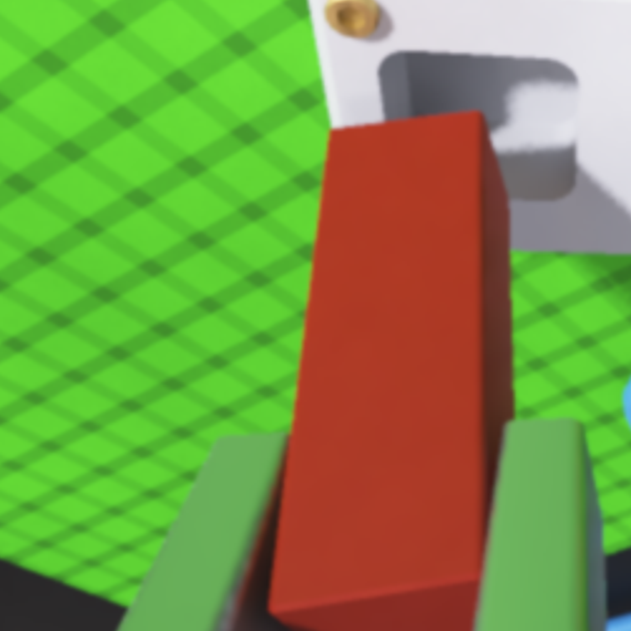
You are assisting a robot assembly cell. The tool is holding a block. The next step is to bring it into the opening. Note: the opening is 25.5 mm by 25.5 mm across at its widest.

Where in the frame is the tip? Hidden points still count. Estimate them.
(424, 166)

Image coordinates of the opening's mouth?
(482, 131)

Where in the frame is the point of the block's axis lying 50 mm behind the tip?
(408, 538)

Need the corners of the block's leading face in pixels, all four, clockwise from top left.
(331, 127), (479, 110), (506, 201), (374, 218)

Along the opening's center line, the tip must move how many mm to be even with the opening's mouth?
6.2 mm

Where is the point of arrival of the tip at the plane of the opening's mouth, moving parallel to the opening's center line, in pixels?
(430, 135)

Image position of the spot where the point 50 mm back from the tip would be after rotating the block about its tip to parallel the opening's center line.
(352, 516)

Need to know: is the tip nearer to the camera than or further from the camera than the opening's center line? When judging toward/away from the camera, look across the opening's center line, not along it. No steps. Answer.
Further

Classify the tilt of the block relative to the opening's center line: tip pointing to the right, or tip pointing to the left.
Left

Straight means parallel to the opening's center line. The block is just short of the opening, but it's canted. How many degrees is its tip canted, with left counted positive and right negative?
+6°

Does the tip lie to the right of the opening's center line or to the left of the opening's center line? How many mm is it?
Left, 6.5 mm

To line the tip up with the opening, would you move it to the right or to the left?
Right

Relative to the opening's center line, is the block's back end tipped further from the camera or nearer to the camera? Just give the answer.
Further

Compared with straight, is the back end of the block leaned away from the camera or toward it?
Away from the camera

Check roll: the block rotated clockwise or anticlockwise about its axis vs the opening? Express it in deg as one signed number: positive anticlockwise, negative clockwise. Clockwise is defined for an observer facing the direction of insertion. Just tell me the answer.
9

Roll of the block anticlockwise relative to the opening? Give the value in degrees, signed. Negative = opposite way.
9

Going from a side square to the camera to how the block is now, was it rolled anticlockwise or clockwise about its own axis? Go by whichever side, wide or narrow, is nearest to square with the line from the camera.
Anticlockwise
